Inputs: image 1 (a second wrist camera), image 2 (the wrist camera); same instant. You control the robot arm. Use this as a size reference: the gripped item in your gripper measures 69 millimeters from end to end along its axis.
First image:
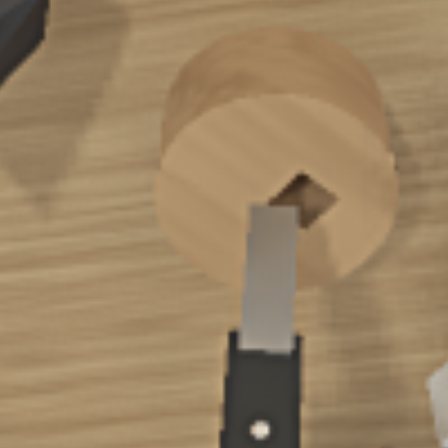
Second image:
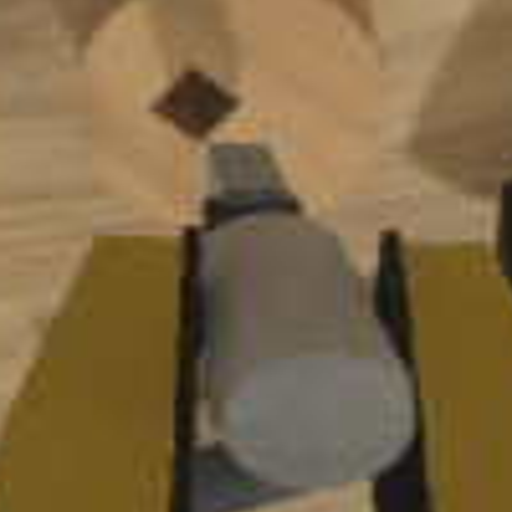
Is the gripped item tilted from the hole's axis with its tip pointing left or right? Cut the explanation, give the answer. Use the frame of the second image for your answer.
left
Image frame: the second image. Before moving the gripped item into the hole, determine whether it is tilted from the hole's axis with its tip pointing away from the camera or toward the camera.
away
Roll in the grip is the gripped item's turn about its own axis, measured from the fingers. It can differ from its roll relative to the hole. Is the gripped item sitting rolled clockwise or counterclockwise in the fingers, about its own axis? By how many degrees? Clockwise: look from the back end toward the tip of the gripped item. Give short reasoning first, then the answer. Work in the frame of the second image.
Across its tip, its midline runs from (207, 172) to (268, 172)
Square in the fingers, that would run from (207, 171) to (268, 172)
So it's rolled about 1° counterclockwise
So: counterclockwise, 1 degree
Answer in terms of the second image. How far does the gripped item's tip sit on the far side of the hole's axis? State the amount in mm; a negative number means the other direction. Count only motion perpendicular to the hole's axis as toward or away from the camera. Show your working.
The second image: tip at (237, 172), hole at (194, 105)
The first image: tip at (272, 217), hole at (303, 201)
Let g be the gap along the axis, d the offset away from the second image's camera, and s the offset to the right in the second image
s ≈ 4.3 mm
In the second image it looks 6.7 mm out along the axis: 0.52 g + 0.85 d - 0.02 s = 6.7
In the first image it looks 1.9 mm out along the axis: 0.6 g - 0.8 d - 0.07 s = 1.9
Solving: g = 7.9 mm, d = 3.2 mm
So: 3.2
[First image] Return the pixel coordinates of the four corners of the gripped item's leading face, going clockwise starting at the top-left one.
(249, 202), (298, 206), (295, 232), (248, 228)
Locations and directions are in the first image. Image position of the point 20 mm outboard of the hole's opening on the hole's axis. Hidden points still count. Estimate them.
(310, 303)
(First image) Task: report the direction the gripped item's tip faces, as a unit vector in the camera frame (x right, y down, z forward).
[0.08, -0.74, 0.67]
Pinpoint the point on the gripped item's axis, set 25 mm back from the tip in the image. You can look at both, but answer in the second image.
(259, 238)
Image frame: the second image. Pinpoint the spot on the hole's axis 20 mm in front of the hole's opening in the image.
(193, 215)
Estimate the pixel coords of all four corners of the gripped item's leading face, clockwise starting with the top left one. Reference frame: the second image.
(207, 143), (268, 143), (267, 201), (207, 201)
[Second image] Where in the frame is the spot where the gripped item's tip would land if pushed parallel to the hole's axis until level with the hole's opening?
(236, 131)
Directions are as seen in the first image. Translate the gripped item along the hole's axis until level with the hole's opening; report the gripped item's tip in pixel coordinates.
(271, 181)
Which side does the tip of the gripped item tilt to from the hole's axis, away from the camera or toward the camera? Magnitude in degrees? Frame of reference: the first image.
toward, 20 degrees
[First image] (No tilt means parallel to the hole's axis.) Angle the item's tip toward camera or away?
away
